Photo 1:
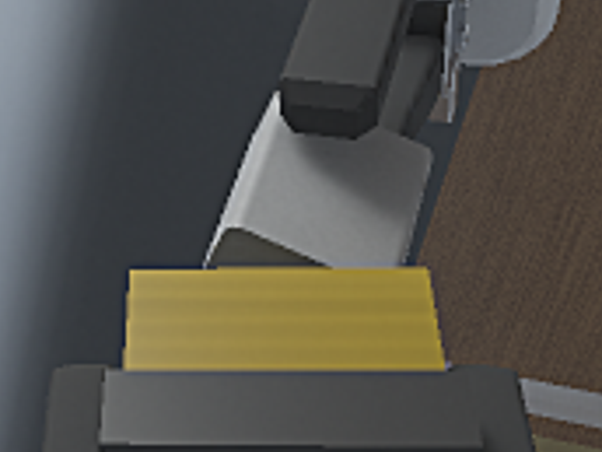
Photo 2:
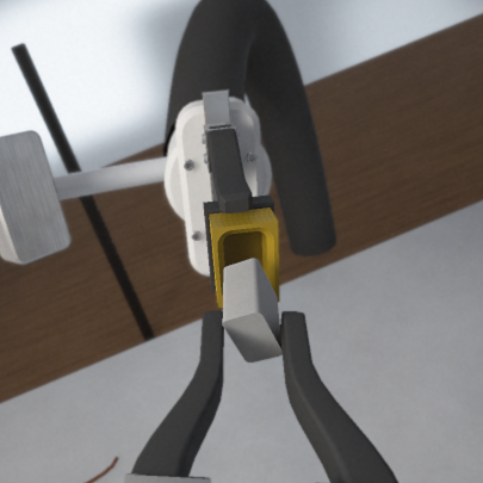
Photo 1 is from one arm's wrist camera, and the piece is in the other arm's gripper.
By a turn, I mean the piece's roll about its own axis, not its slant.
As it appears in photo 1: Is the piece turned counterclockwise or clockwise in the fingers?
clockwise
